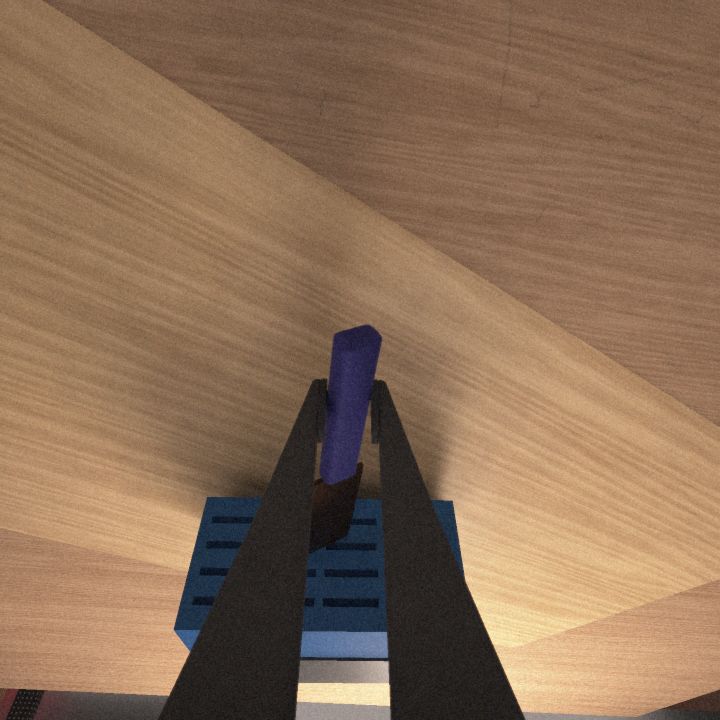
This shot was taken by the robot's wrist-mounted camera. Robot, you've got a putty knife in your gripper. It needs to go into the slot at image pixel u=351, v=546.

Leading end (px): (326, 544)
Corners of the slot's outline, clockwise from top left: (325, 542), (377, 543), (377, 550), (325, 549)
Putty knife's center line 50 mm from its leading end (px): (334, 491)
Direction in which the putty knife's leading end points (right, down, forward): [-0.11, 0.71, 0.69]
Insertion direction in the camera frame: [-0.02, 0.71, 0.70]
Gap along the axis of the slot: 1 mm
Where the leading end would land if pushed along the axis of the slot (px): (326, 545)
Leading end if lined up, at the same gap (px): (351, 545)
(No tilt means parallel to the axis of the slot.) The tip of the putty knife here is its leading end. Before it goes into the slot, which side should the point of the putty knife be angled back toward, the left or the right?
It should be angled back toward the right.
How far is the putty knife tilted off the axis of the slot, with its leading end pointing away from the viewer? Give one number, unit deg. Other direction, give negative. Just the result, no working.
0.0
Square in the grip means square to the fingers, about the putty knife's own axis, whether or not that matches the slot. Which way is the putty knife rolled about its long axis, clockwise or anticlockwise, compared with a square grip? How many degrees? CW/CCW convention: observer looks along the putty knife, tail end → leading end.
Anticlockwise, 29.4°
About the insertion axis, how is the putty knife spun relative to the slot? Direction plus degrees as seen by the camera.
CCW 29.4°
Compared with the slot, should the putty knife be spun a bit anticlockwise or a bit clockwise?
clockwise
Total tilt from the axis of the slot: 5.2°
